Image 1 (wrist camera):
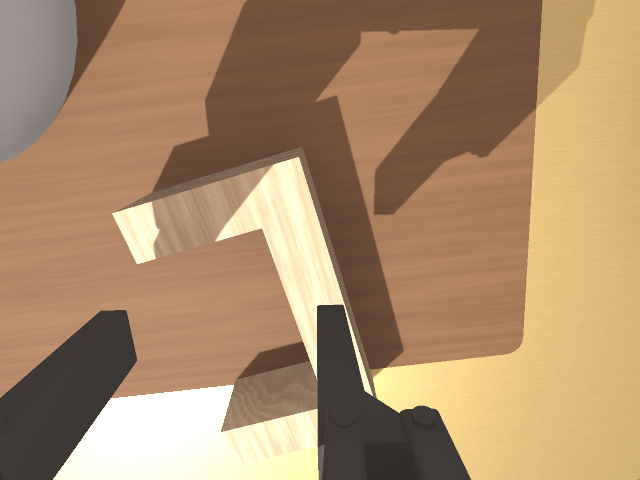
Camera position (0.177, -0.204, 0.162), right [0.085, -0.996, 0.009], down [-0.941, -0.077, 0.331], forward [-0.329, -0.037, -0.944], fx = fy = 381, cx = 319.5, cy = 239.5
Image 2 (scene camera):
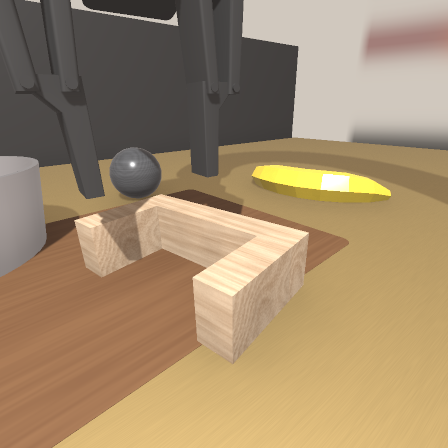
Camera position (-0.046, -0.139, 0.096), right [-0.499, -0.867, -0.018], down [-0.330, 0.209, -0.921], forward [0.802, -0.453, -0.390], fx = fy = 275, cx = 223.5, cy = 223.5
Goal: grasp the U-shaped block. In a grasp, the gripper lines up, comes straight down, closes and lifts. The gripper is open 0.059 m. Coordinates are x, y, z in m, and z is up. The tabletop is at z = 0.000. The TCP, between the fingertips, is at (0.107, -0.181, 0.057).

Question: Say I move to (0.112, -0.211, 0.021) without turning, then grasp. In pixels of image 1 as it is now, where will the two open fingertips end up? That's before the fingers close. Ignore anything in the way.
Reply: (247, 279) and (392, 275)

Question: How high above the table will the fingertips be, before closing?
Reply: 0.021 m

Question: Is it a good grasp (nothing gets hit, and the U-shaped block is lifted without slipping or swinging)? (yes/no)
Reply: yes
